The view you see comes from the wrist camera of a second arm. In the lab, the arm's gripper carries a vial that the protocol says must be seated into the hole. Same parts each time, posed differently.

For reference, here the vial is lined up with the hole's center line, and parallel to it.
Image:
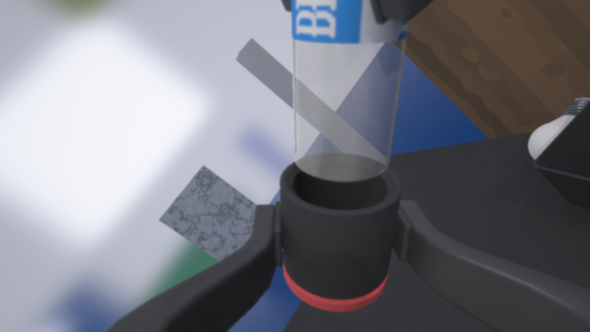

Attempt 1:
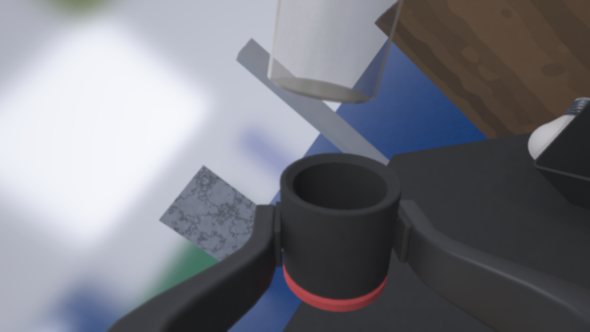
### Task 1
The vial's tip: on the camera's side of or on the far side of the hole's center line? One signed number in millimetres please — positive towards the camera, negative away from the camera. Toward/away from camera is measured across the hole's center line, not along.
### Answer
+4.3

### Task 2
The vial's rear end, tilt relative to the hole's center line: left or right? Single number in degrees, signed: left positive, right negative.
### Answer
-10.2
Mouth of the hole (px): (339, 177)

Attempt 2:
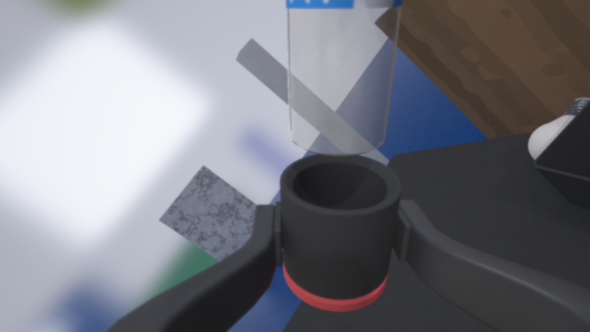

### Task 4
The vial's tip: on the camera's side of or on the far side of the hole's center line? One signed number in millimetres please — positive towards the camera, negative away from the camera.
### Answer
-1.9

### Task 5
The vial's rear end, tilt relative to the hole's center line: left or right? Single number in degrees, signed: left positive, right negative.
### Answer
0.0
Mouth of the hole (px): (339, 177)

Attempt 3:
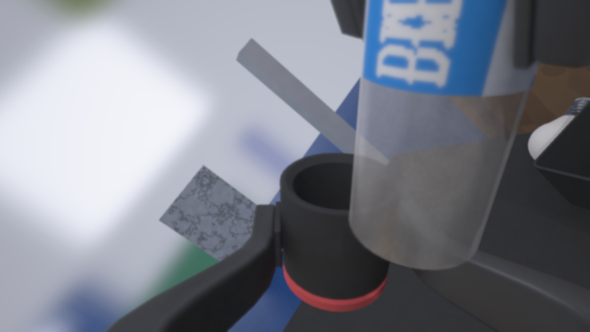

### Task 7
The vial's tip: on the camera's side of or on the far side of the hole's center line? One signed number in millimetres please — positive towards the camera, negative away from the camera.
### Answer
+20.9

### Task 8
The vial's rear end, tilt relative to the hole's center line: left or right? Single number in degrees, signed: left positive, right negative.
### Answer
0.0
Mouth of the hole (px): (339, 177)

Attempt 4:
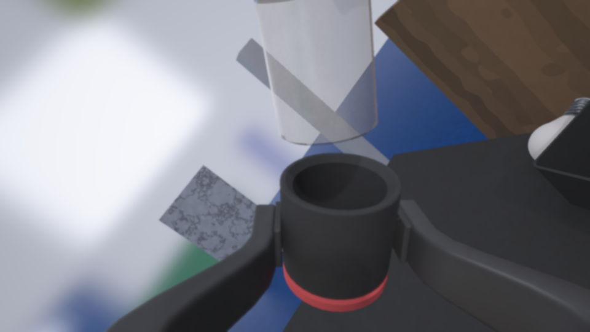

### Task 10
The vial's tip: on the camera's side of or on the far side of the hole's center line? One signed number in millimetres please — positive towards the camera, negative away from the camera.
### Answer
+0.7

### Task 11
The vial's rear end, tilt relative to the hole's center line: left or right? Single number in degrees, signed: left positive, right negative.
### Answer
+8.7
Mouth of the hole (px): (339, 177)

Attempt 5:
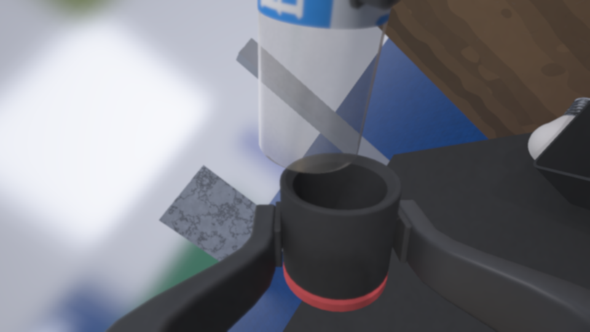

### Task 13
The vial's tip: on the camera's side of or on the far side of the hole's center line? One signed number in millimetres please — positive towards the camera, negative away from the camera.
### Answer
+3.7

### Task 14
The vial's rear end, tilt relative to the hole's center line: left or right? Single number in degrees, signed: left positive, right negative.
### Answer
-5.4
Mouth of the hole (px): (339, 177)

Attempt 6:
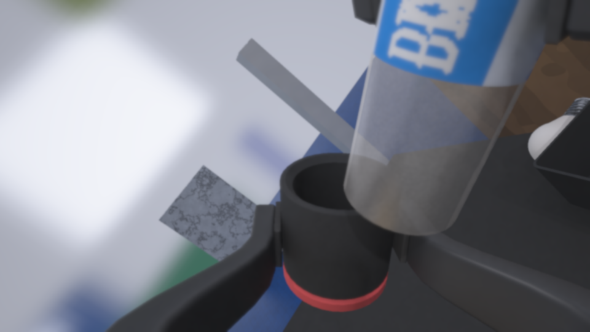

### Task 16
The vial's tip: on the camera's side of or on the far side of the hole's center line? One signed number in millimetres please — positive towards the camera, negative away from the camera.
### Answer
+13.0

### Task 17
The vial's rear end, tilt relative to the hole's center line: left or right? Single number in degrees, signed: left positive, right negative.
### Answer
-6.7
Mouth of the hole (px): (339, 177)

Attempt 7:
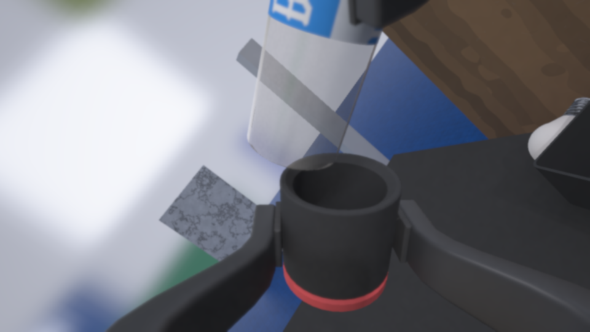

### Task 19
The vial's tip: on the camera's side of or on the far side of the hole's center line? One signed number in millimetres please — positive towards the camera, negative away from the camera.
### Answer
-2.3

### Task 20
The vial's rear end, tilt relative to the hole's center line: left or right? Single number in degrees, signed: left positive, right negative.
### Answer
-14.3
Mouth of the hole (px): (339, 177)
